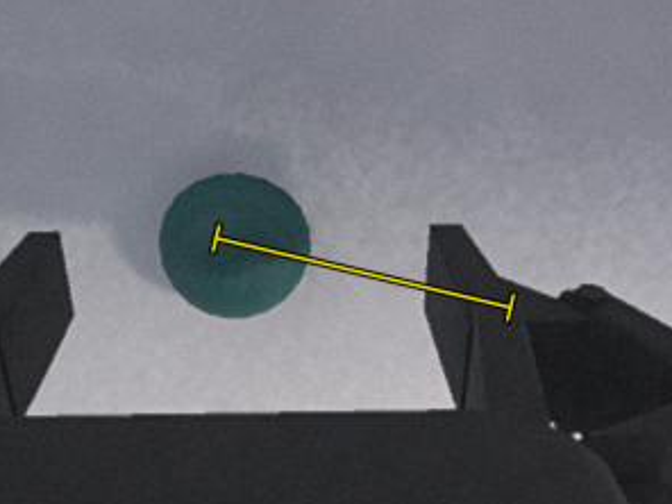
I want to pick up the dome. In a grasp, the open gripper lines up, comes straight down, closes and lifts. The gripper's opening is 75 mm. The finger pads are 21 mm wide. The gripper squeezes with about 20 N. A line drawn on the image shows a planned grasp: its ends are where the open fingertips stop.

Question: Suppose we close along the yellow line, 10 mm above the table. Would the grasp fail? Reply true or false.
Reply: true
